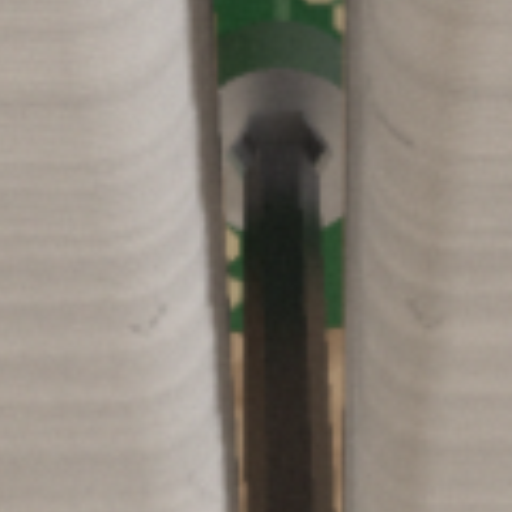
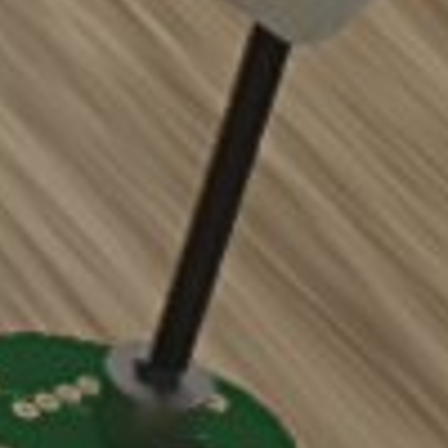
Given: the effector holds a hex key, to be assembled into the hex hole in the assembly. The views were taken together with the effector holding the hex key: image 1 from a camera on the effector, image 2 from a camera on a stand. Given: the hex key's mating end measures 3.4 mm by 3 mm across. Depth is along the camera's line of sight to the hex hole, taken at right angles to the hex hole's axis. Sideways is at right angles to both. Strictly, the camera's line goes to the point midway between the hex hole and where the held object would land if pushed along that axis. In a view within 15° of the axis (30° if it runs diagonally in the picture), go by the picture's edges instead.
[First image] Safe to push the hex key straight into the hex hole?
Yes. It's lined up and straight, so push it straight in.
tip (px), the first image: [280, 172]
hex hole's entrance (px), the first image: [279, 154]
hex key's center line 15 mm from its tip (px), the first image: [285, 341]
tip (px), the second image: [167, 362]
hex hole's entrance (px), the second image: [159, 374]
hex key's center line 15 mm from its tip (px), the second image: [216, 207]
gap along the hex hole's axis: 1.2 mm
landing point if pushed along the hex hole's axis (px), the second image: [163, 375]
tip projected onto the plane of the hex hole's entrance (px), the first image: [280, 160]
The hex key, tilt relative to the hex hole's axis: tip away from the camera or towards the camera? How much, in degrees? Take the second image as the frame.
0°
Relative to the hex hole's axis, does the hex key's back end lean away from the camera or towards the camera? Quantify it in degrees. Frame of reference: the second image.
0°
